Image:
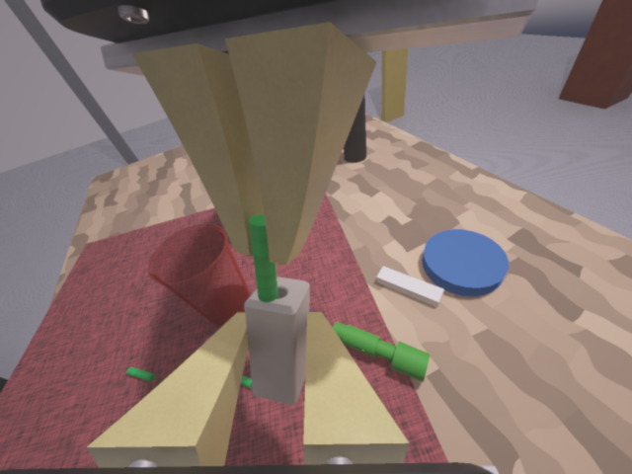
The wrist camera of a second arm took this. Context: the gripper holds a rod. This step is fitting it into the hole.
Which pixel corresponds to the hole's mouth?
(276, 292)
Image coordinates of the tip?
(267, 295)
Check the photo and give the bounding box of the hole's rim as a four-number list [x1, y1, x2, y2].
[266, 286, 287, 298]
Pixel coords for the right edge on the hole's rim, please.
(287, 291)
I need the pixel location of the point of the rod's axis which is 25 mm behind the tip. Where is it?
(262, 231)
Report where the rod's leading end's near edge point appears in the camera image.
(268, 302)
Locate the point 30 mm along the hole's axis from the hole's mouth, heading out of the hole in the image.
(273, 210)
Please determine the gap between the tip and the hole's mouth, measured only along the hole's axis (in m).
0.0015 m
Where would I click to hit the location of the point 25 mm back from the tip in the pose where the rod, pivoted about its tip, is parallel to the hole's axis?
(264, 225)
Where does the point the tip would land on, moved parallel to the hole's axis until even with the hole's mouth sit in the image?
(268, 299)
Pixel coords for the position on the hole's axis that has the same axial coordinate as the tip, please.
(276, 288)
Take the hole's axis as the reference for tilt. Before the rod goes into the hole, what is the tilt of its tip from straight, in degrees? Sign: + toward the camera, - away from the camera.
-10.2°
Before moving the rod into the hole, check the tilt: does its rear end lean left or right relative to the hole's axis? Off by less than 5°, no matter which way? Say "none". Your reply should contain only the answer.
none
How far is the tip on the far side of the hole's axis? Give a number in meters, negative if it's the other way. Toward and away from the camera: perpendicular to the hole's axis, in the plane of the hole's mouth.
-0.0037
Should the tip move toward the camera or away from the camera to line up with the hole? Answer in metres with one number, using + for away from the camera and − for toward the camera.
0.0037
